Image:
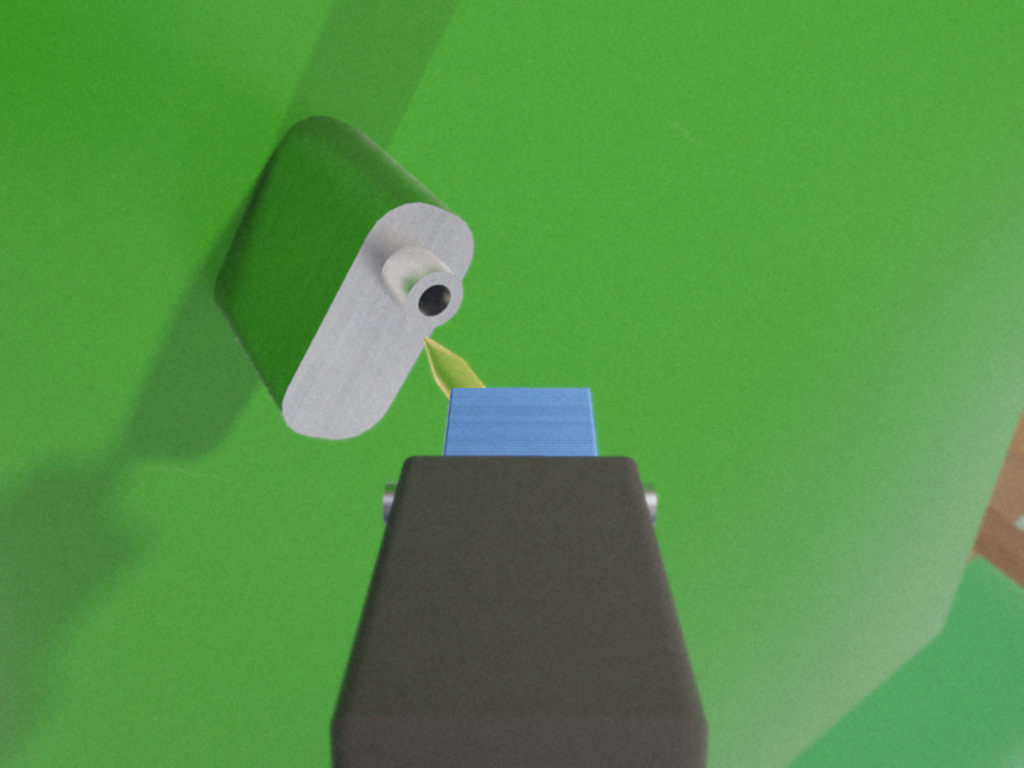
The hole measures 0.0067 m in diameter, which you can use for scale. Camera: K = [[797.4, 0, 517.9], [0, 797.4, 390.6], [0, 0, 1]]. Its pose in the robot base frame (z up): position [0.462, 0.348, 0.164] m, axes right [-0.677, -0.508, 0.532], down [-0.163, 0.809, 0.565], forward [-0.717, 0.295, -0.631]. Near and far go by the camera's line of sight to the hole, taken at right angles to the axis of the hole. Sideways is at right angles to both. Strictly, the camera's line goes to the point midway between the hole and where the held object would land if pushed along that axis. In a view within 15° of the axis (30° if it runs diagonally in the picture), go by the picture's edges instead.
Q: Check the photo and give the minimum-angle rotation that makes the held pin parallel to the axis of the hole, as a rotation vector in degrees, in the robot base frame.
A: [5, 4, 0]
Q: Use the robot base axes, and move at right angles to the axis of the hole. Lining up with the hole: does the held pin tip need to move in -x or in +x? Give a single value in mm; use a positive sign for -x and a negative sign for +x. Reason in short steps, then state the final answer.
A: Move right ≈ 5.7 mm, along [-0.41, -0.91, 0.00]
Move away from the camera ≈ 4.1 mm, along [-0.91, 0.41, 0.00]
x: 5.7 × -0.41 + 4.1 × -0.91 = -6.1 mm
=> 6.1
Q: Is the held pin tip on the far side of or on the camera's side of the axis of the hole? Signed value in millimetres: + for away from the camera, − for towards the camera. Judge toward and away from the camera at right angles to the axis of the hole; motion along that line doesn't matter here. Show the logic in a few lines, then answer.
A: Tip at (425, 338), hole at (434, 300)
Gap along the axis ≈ 10.0 mm
Pushed straight in, it lands at (399, 309)
Its miss has a component of 17.3 px towards the camera
Scale that way ≈ 4.24 px/mm
Offset = 17.3 / 4.24 = 4.1 mm
=> -4.1
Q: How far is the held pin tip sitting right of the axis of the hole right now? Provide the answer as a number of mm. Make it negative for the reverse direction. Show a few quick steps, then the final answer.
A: Tip at (425, 338), hole at (434, 300)
Gap along the axis ≈ 10.0 mm
Pushed straight in, it lands at (399, 309)
Its miss has a component of 31.7 px left
Scale that way ≈ 5.58 px/mm
Offset = 31.7 / 5.58 = 5.7 mm
=> -5.7
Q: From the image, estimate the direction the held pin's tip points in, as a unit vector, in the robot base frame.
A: [0.06, -0.09, -0.99]
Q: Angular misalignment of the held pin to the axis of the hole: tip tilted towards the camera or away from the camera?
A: towards
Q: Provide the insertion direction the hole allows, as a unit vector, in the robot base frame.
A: [0.00, 0.00, -1.00]
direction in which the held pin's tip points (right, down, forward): [-0.53, -0.64, 0.56]
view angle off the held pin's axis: 49°
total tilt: 6°
